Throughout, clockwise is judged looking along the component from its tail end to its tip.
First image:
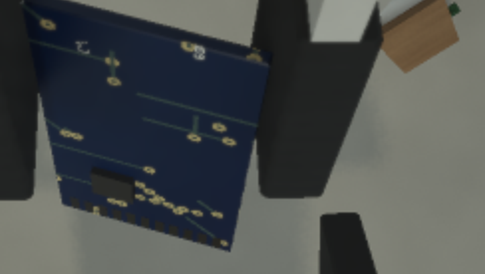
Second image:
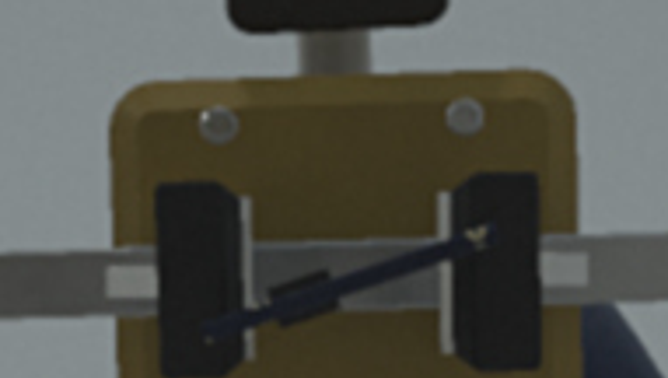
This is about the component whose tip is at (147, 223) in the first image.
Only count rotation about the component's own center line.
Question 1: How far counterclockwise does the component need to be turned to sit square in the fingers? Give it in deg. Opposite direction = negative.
+17.4
